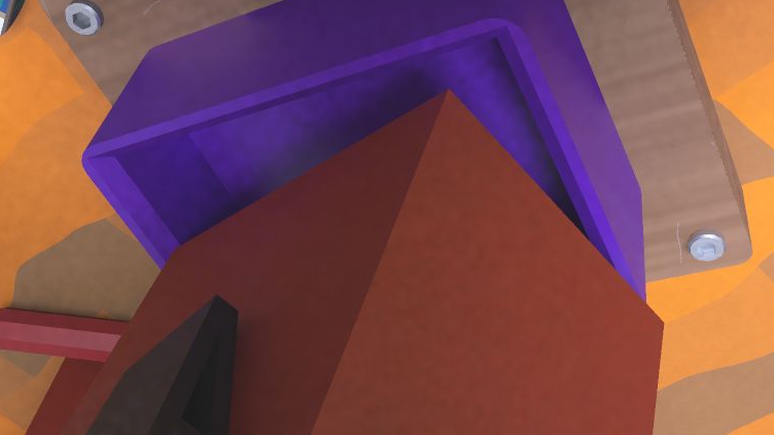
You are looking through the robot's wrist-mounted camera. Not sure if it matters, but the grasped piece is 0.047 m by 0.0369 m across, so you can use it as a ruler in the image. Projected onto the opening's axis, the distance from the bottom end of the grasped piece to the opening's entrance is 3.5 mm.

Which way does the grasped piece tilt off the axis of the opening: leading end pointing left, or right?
Right
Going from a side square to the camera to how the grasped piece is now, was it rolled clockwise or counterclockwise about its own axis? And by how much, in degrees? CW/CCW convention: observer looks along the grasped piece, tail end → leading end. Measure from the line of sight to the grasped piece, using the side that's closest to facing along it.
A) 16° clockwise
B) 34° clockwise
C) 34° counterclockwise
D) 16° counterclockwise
B
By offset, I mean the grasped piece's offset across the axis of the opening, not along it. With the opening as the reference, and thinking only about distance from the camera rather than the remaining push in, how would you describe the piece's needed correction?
Closer to the camera
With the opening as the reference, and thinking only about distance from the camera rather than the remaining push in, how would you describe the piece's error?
Further from the camera than the target
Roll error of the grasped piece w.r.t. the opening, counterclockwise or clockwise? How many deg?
17° counterclockwise
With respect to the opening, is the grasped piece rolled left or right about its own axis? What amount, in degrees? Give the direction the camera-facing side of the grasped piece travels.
17° left
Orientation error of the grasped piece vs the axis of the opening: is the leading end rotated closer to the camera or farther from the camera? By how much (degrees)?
3° closer
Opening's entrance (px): (362, 239)
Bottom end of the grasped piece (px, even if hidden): (403, 278)
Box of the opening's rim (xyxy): [108, 47, 617, 377]
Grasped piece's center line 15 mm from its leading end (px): (366, 377)
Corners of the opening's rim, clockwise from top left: (108, 166), (495, 47), (617, 312), (267, 377)
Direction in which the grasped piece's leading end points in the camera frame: [0.29, -0.63, 0.72]
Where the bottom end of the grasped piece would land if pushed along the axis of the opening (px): (407, 258)
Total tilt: 7°
